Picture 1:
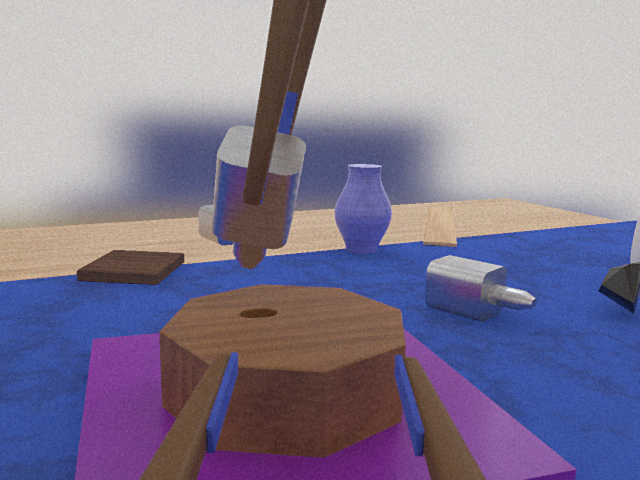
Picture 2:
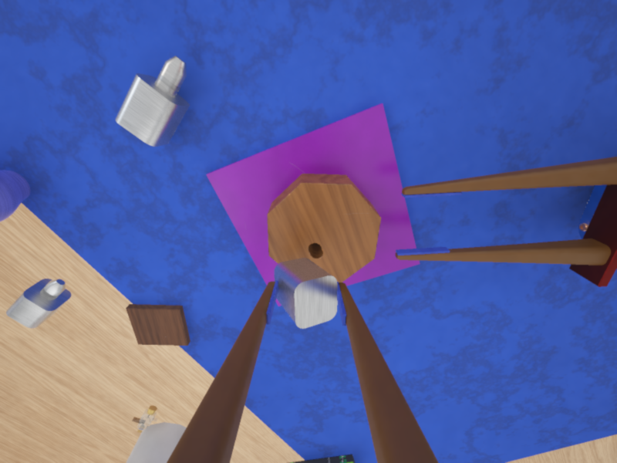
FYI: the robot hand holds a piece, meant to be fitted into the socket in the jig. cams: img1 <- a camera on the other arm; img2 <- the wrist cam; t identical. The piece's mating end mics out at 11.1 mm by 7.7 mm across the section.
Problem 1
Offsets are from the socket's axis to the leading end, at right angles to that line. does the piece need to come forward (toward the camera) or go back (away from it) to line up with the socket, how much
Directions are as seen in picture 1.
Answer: forward, 21.7 mm
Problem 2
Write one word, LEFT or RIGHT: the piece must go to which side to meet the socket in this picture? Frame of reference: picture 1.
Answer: RIGHT
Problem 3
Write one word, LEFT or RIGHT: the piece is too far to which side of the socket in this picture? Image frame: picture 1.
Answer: LEFT
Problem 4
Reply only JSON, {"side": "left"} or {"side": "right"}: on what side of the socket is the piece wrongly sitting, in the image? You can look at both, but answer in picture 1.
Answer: {"side": "left"}
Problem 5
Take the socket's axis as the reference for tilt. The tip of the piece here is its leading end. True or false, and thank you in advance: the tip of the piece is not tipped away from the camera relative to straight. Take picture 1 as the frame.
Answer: False
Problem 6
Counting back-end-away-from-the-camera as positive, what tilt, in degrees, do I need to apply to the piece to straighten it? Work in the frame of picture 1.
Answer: 28 degrees
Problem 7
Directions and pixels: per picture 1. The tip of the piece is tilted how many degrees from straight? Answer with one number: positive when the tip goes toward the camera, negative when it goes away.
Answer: -28°
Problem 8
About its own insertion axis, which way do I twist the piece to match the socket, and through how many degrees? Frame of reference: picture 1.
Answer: Counterclockwise, through 22 degrees.
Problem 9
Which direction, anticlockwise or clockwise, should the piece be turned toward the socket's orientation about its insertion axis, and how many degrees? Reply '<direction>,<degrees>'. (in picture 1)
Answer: anticlockwise,22
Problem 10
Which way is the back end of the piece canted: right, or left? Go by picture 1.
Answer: It's canted right.
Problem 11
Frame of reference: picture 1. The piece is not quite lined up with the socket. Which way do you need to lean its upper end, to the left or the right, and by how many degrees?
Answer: To the left, 6°
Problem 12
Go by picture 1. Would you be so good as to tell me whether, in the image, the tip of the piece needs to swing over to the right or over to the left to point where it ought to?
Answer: It needs to swing 6° over to the right.
